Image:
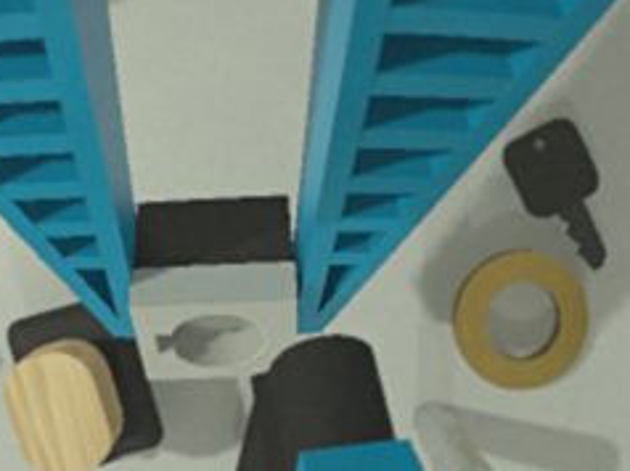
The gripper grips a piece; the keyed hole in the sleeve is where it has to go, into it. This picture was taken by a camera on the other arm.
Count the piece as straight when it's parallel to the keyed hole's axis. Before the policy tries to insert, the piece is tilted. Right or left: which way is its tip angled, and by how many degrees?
Left, 7.5 degrees
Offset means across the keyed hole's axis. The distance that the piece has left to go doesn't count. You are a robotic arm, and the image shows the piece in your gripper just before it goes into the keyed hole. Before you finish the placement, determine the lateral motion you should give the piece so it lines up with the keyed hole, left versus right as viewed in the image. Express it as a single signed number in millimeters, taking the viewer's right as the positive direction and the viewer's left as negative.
-14.4 mm
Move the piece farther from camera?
Yes
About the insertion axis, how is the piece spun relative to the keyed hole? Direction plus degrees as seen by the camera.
CCW 14.0°
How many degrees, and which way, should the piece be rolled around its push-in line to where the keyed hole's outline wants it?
14.0° clockwise.
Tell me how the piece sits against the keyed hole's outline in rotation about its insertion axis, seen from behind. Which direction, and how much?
Counterclockwise, 14.0 degrees
